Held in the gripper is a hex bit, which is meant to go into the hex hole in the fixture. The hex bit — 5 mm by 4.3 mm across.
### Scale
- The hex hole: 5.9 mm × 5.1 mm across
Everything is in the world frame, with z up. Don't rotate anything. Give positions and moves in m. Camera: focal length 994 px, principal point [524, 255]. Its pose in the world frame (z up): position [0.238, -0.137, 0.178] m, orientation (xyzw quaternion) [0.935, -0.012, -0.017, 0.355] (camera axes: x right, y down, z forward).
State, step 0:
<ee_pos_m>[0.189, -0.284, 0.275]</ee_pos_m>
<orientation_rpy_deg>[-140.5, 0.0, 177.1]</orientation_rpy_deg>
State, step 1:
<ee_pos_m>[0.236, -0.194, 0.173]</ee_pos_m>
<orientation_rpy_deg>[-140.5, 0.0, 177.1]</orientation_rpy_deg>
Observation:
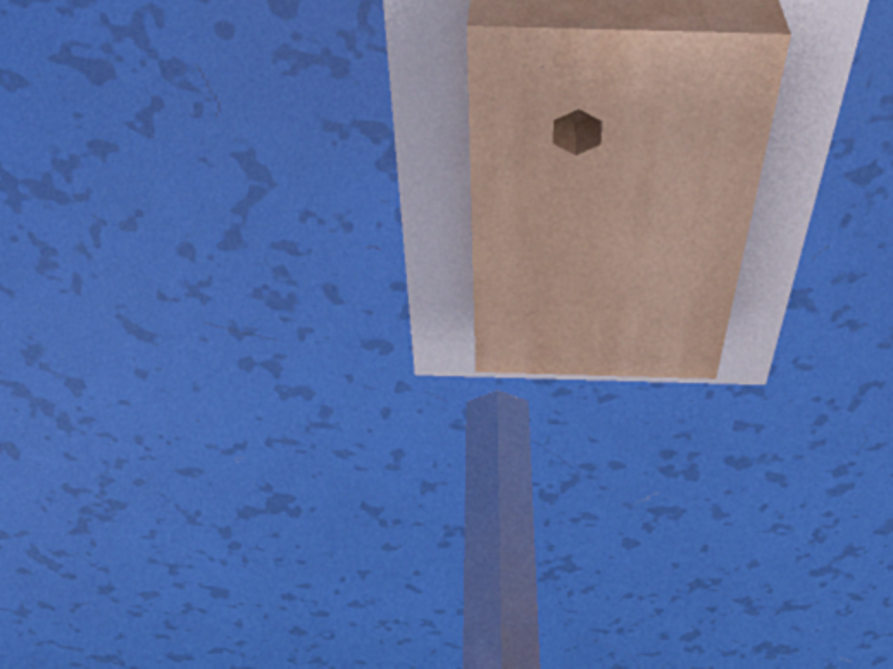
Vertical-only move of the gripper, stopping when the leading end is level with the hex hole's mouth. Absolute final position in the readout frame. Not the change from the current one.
[0.236, -0.194, 0.132]
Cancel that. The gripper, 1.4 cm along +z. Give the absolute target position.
[0.236, -0.194, 0.187]
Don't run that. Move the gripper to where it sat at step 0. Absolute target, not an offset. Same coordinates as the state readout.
[0.189, -0.284, 0.275]
